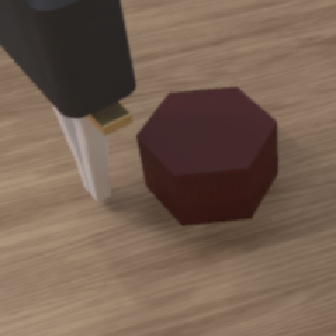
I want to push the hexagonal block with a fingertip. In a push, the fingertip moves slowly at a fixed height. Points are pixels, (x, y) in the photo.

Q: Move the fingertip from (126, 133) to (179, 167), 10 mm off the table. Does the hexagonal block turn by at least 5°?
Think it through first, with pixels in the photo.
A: In the photo, it goes mostly right.
The center of mass is at (209, 154). Projected to the push's height, it's at (211, 167).
The push's line passes below the center of mass.
Pushing right, below the center of mass, turns it counterclockwise.
Answer: Yes
